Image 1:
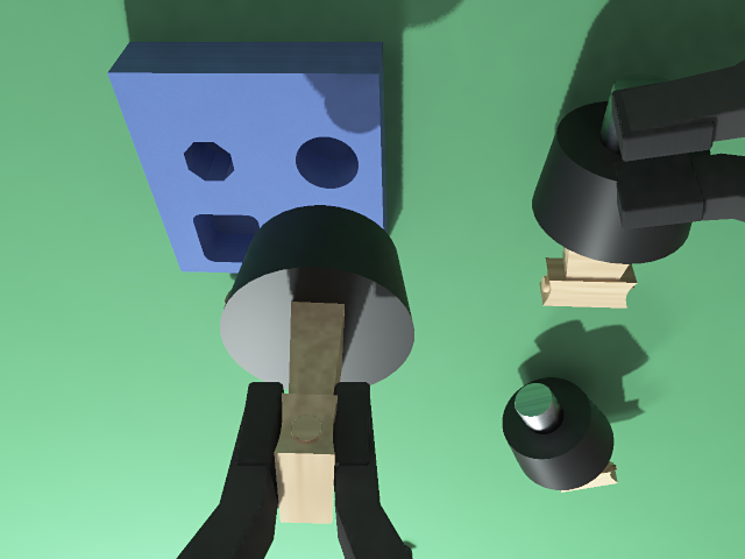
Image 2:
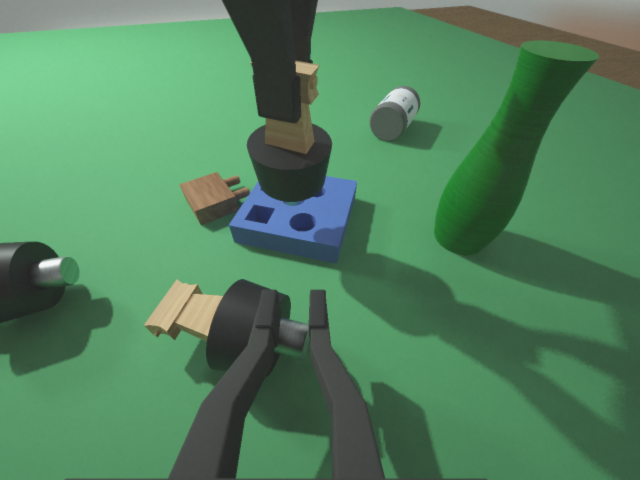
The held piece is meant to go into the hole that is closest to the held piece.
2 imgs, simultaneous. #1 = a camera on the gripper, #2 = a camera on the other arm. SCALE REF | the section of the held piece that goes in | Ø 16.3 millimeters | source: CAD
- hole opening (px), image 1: [327, 163]
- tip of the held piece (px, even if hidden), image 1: [326, 228]
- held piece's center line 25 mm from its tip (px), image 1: [321, 295]
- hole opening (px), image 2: [302, 222]
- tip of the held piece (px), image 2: [293, 196]
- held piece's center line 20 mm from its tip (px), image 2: [291, 170]
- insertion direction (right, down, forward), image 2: [-0.02, 0.67, 0.74]
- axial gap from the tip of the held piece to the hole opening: 0.0224 m
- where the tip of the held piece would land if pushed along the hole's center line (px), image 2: [295, 222]
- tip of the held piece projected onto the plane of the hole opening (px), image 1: [335, 176]
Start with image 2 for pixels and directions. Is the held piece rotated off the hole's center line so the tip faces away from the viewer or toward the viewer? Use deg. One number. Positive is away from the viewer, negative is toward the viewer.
4.5
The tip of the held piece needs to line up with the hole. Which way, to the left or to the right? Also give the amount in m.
0.0051 m right
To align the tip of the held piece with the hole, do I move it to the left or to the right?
right
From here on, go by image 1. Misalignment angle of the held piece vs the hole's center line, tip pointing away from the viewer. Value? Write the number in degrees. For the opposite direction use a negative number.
3.0
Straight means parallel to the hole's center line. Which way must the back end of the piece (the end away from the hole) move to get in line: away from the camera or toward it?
Away from the camera
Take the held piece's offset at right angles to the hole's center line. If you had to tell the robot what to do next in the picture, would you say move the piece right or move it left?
I'd say move it left.
